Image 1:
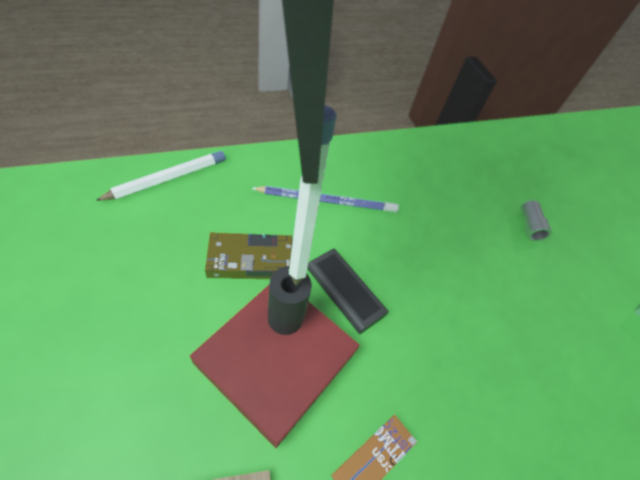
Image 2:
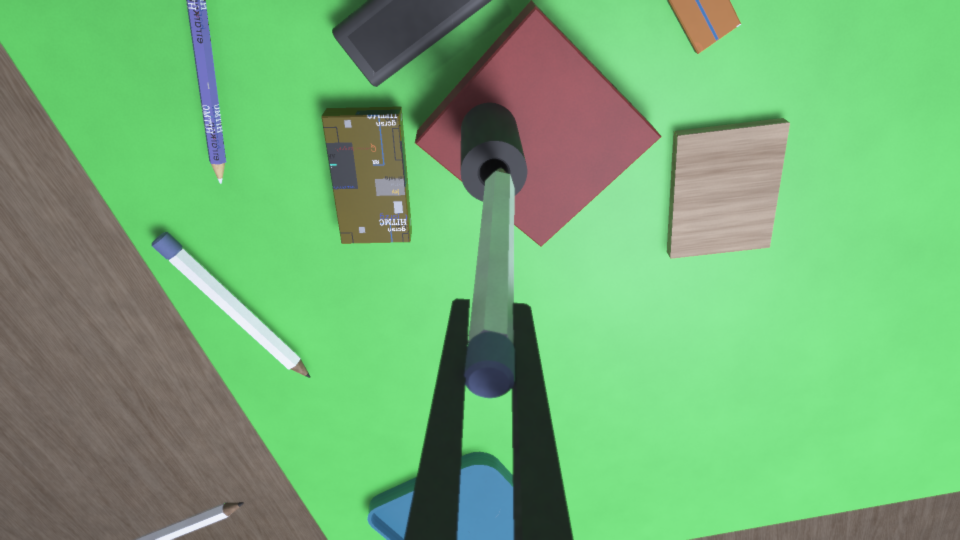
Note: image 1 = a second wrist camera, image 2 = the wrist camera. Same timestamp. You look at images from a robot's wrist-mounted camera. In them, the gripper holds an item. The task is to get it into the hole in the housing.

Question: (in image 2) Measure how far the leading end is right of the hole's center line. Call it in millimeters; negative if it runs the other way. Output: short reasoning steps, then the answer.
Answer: Leading end at (500, 168), hole at (494, 173)
Gap along the axis ≈ 2.9 mm
Pushed straight in, it lands at (500, 165)
Its miss has a component of 7.1 px right
Scale that way ≈ 2.66 px/mm
Offset = 7.1 / 2.66 = 2.7 mm
Answer: +2.7
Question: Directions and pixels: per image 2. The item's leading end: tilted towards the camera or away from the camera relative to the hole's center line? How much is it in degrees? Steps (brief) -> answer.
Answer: Leading end at (500, 168)
50 mm back along its center line: (497, 233)
If it were straight, that would be at (509, 233)
The difference has a component of 1.5 px towards the camera
At about 2.94 px/mm, that's 1.5 / 2.94 = 0.5 mm
Its tail end leans asin(0.5 / 50) = 1° that way, so its leading end points away from the camera
Answer: away, 1°
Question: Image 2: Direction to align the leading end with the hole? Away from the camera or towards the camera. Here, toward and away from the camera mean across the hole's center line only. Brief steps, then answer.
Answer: Image 2: leading end at (500, 168), hole at (494, 173)
Image 1: leading end at (296, 285), hole at (290, 284)
Let g be the gap along the axis, d the offset away from image 2's camera, and s the offset to the right in image 2
s ≈ 2.7 mm
In image 2 it looks -1.2 mm out along the axis: 0.39 g + 0.92 d - 0.01 s = -1.2
In image 1 it looks -0.3 mm out along the axis: 0.48 g - 0.23 d - 0.85 s = -0.3
Solving: g = 2.9 mm, d = -2.5 mm
Answer: away
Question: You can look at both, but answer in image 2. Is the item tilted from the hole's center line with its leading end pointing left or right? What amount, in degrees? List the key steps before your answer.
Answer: Leading end at (500, 168)
50 mm back along its center line: (497, 233)
If it were straight, that would be at (509, 233)
The difference has a component of 12.6 px left
At about 3.35 px/mm, that's 12.6 / 3.35 = 3.8 mm
Its tail end leans asin(3.8 / 50) = 4° that way, so its leading end points right
Answer: right, 4°
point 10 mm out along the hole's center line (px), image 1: (292, 275)
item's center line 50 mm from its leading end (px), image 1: (304, 229)
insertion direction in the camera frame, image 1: [-0.13, 0.57, 0.81]
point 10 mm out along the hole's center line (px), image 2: (495, 183)
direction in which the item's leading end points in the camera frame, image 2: [0.05, -0.52, 0.85]
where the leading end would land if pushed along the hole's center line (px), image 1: (295, 287)
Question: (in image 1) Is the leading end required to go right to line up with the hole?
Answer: no
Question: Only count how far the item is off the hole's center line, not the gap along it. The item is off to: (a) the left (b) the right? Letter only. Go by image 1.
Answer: b
